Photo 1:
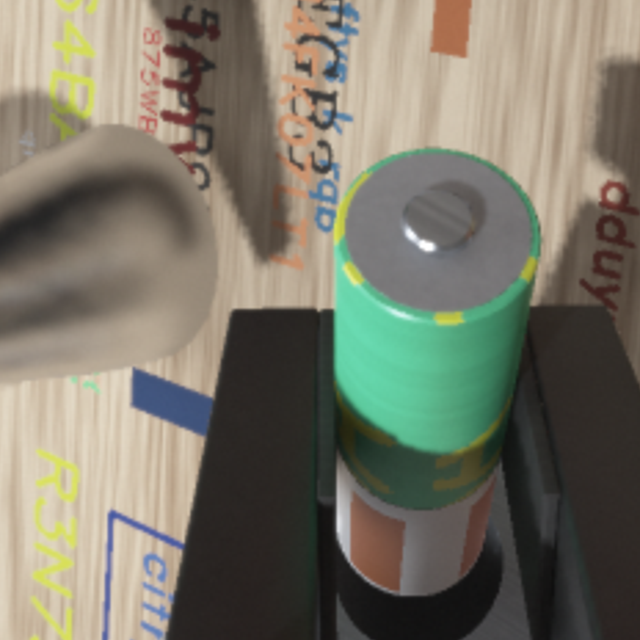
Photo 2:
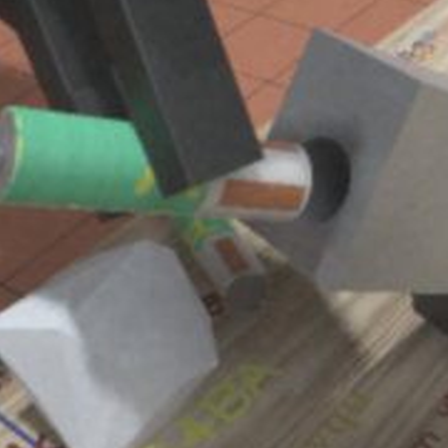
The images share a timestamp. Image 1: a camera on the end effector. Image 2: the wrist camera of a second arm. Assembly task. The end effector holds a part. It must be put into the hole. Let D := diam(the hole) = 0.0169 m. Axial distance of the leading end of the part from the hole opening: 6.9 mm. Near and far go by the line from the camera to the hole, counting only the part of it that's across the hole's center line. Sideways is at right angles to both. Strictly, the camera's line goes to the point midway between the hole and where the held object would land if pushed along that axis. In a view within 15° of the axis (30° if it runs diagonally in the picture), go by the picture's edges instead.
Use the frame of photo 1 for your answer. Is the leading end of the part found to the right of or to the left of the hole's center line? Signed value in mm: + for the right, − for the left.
1
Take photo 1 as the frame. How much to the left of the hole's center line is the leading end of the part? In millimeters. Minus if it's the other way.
-1
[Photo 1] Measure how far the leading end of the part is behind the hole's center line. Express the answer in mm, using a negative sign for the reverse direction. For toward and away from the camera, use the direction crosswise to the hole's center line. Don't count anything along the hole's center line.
1
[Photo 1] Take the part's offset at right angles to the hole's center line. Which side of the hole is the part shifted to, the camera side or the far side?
The far side, 1 mm.
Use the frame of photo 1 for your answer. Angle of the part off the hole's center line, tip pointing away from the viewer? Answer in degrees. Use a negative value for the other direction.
4.4
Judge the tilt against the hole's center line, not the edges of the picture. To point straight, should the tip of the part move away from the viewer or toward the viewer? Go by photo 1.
toward
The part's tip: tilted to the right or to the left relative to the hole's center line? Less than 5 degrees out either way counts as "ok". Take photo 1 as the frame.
Left
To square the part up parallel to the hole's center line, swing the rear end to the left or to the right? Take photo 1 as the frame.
Left
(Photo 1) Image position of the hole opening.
(417, 562)
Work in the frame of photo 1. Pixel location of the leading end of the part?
(410, 520)
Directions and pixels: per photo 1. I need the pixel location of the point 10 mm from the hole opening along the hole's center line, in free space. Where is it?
(401, 521)
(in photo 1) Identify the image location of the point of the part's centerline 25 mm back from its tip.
(422, 398)
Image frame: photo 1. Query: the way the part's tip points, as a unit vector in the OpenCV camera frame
[0.00, 0.69, 0.73]
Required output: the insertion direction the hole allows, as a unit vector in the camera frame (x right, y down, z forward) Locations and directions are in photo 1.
[0.19, 0.68, 0.71]
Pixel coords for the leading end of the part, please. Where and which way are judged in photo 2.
(290, 183)
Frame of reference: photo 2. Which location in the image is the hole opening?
(317, 180)
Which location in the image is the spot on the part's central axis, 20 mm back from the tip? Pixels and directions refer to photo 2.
(190, 173)
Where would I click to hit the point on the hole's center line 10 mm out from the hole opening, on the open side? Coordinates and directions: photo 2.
(279, 173)
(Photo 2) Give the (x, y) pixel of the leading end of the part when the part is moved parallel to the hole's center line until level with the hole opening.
(316, 187)
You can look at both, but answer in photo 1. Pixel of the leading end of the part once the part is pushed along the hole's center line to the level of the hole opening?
(421, 548)
